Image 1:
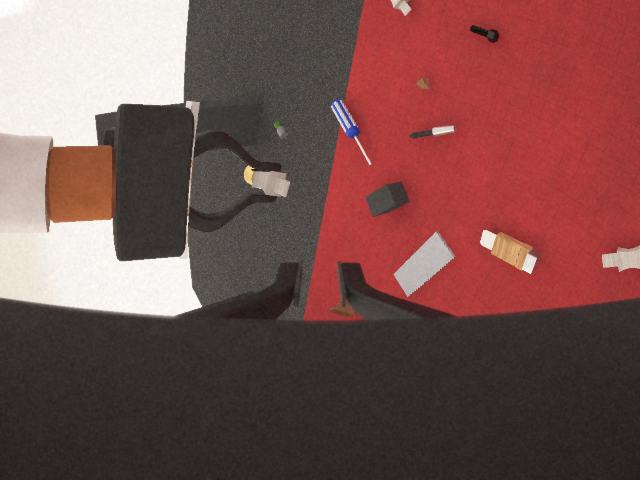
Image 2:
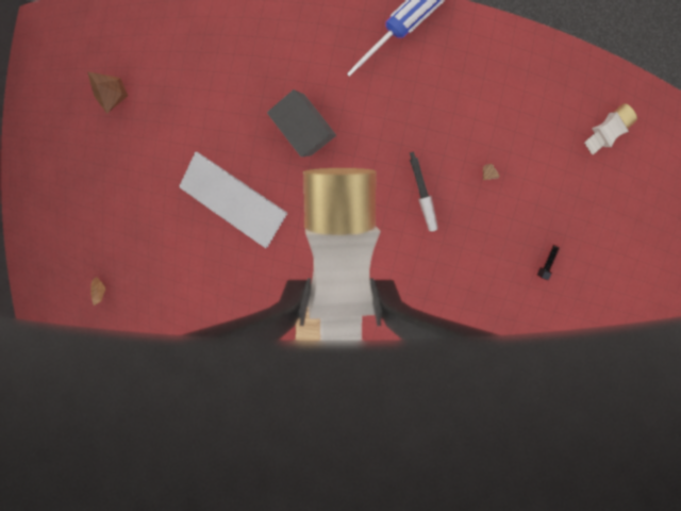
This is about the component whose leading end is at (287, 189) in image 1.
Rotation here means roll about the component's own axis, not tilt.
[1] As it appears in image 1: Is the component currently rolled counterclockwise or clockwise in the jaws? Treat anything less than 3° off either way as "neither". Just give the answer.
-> clockwise
